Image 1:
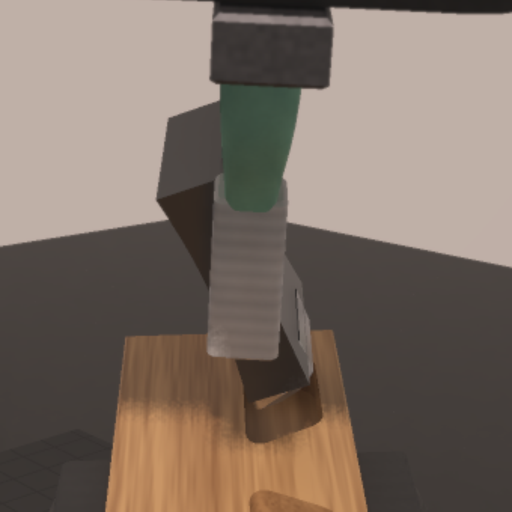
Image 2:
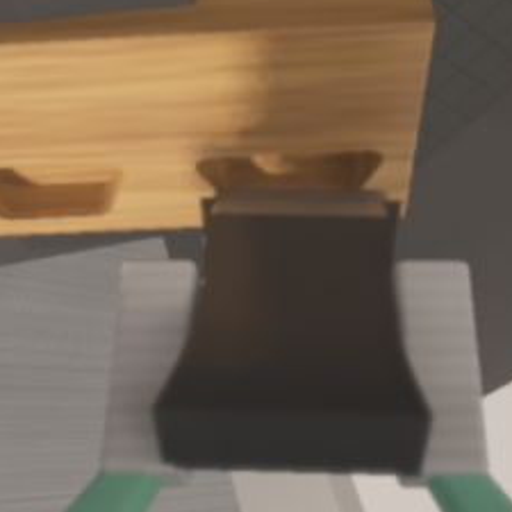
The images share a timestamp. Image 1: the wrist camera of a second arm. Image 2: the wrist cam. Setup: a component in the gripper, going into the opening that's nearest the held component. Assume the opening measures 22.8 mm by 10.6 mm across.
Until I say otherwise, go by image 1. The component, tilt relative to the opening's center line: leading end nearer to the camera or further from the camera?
further
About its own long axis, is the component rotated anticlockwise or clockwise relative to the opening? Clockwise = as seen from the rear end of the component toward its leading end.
clockwise
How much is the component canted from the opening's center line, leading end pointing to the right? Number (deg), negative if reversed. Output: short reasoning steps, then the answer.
Leading end at x=291, y=372
30 mm back along its center line: x=213, y=195
If it were straight, that would be at x=287, y=177
The difference has a component of 73.7 px to the left
At about 7.46 px/mm, that's 73.7 / 7.46 = 9.9 mm
Its rear end leans asin(9.9 / 30) = 19° that way, so its leading end points to the right
=> 19
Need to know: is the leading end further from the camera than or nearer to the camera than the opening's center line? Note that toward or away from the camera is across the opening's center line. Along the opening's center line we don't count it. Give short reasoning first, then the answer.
Image 1: leading end at x=291, y=372, opening at x=281, y=390
Image 2: leading end at x=300, y=201, opening at x=290, y=182
Let g be the gap along the axis, d the offset away from image 1's camera, and s the offset to the right in image 1
s ≈ 1.5 mm
In image 1 it looks 2.3 mm out along the axis: 0.82 g + 0.57 d = 2.3
In image 2 it looks 1.2 mm across the axis (right is positive): 1.0 d - 0.03 s = 1.2
Solving: g = 1.9 mm, d = 1.2 mm
=> further
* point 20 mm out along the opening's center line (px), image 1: x=278, y=262
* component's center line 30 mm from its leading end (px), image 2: x=293, y=377
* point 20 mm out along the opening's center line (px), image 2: x=294, y=323
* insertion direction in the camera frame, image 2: [-0.02, -0.88, 0.48]
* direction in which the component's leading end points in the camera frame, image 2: [0.04, -0.67, 0.74]
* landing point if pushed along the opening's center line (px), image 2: x=300, y=189
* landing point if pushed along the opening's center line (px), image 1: x=291, y=384
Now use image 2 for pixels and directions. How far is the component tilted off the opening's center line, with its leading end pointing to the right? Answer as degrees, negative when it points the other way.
3
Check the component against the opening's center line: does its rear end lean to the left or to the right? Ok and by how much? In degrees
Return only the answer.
left, 3 deg
